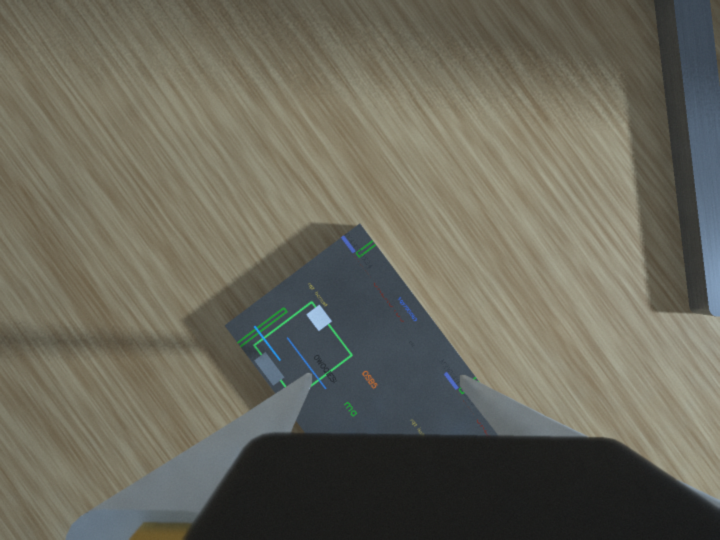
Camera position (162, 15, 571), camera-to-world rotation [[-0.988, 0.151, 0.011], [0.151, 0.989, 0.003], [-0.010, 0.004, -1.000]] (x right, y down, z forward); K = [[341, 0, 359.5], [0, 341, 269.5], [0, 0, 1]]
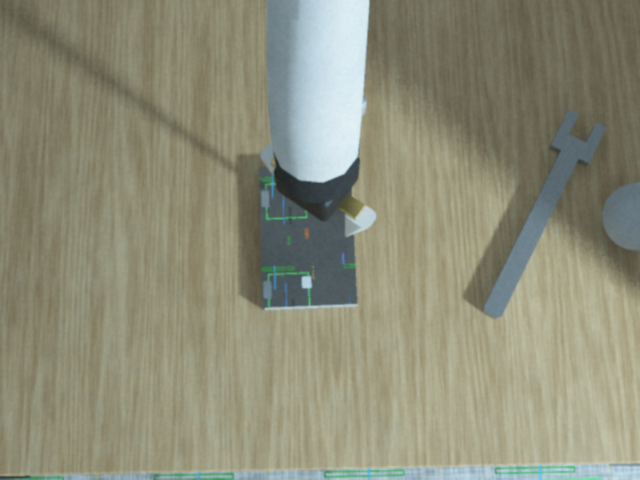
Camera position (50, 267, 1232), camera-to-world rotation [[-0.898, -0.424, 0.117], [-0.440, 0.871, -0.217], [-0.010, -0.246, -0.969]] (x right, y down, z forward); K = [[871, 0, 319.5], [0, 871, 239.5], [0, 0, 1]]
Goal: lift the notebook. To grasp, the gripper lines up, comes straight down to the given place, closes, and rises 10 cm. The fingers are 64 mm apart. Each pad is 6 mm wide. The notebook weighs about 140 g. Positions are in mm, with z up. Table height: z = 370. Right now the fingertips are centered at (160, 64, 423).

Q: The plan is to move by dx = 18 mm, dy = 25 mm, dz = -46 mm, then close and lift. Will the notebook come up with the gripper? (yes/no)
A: no
